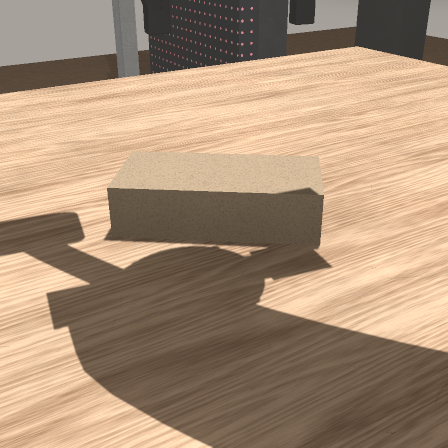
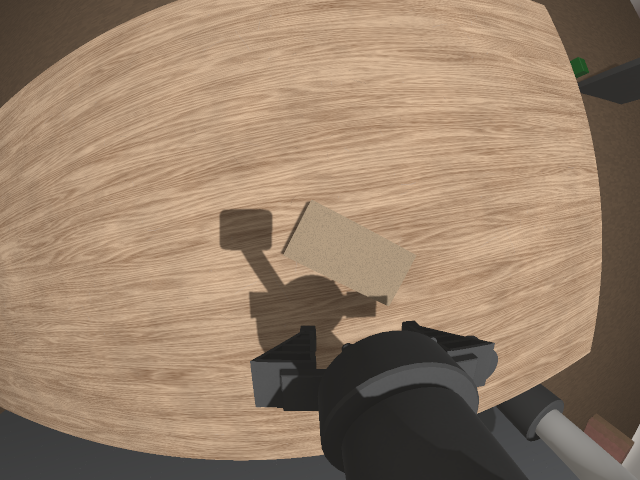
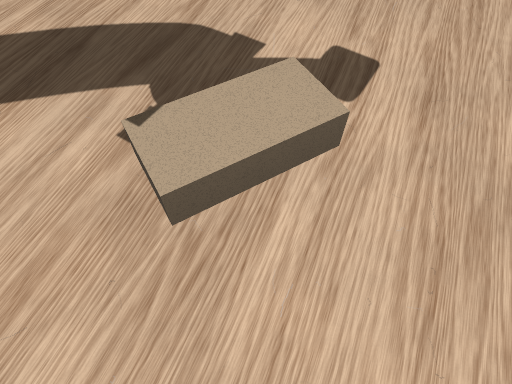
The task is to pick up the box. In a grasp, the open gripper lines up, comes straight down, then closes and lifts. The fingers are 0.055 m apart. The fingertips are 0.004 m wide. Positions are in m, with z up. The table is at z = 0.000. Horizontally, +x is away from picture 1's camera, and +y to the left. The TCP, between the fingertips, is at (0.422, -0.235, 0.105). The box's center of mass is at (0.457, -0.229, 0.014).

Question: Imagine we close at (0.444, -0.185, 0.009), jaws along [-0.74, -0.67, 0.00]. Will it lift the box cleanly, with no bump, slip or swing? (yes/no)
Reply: no
